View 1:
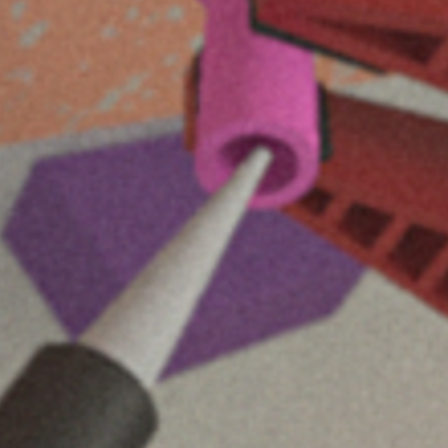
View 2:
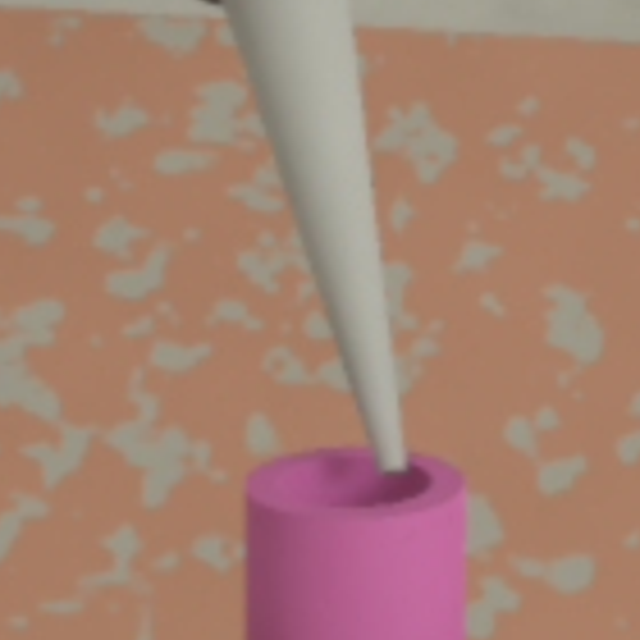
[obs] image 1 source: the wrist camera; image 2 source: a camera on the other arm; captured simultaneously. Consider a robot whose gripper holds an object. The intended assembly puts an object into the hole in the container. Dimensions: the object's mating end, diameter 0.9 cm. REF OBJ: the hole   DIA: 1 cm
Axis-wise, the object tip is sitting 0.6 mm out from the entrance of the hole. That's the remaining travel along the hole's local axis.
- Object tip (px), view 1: (262, 153)
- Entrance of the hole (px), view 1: (256, 165)
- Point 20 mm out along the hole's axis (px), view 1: (255, 297)
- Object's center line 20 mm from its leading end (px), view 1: (176, 277)
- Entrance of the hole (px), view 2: (354, 480)
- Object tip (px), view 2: (392, 470)
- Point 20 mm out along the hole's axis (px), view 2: (353, 172)
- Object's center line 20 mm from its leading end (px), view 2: (325, 175)
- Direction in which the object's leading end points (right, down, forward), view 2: [0.23, 0.94, -0.26]
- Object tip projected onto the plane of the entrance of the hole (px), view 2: (392, 479)
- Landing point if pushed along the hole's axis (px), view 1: (262, 150)
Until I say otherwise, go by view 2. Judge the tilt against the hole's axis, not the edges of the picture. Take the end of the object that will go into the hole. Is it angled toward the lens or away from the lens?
Toward the lens
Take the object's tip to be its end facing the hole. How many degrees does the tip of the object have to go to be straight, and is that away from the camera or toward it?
23.6°, away from the camera
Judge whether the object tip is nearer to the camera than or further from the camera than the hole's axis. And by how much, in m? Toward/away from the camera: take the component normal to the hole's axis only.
Further, 0.0003 m
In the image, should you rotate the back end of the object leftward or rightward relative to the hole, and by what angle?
Rightward, 12.6°
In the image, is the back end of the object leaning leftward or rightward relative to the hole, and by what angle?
Leftward, 12.6°
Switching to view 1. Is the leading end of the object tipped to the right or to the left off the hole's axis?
Right
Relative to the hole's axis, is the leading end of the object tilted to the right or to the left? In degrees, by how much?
Right, 26.4°
